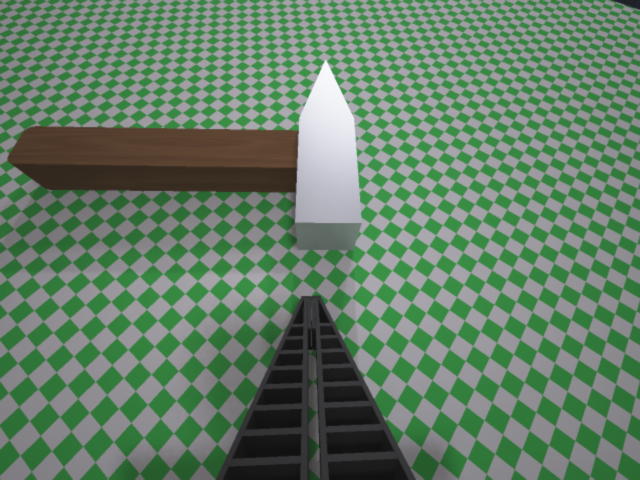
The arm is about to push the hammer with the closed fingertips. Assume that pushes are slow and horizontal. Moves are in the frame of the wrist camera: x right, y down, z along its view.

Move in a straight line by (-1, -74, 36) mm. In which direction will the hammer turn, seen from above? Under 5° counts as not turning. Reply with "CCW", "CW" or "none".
none

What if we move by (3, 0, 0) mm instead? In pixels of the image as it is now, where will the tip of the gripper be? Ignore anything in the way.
(318, 305)

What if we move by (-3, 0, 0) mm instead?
(305, 305)

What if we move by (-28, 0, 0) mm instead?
(252, 305)
